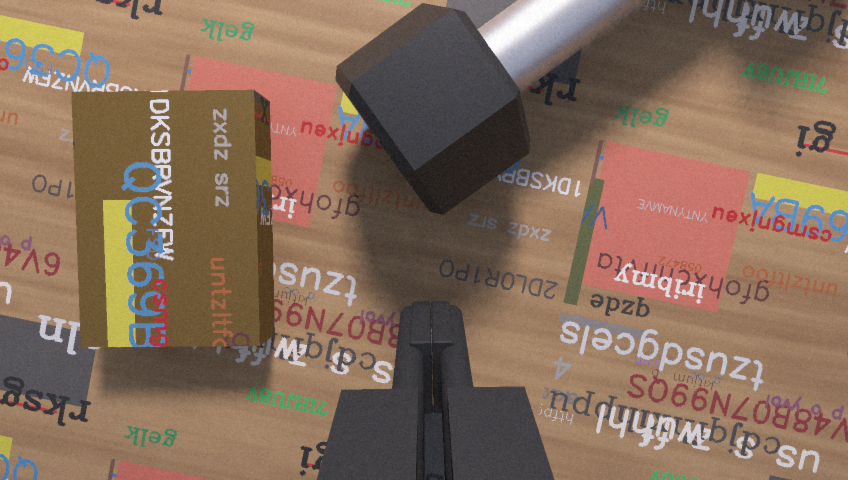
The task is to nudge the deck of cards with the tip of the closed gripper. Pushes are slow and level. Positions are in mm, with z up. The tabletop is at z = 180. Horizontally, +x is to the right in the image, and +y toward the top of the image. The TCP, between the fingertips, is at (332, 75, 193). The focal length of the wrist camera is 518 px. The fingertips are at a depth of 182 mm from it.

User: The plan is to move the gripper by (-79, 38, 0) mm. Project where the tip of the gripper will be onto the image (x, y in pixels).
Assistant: (206, 225)

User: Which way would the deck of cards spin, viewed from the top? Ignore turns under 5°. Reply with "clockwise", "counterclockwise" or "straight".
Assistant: straight

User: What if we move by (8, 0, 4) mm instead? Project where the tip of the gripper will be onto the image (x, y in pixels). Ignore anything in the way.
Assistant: (456, 335)
